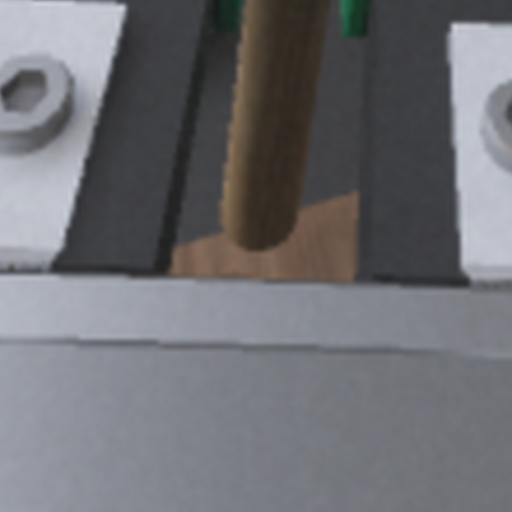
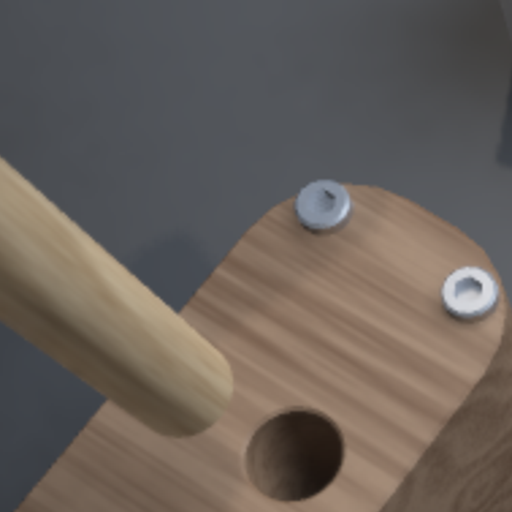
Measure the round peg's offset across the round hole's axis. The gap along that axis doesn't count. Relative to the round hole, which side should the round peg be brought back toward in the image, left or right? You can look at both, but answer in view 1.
Left
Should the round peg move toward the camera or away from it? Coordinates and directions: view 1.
away
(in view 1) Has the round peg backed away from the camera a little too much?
No
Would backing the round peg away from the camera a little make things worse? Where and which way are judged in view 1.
No
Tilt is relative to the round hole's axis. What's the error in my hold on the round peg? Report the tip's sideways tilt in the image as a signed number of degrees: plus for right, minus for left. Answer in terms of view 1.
-6°
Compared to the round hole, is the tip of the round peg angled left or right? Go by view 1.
Left.
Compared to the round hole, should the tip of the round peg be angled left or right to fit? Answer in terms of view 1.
Right.
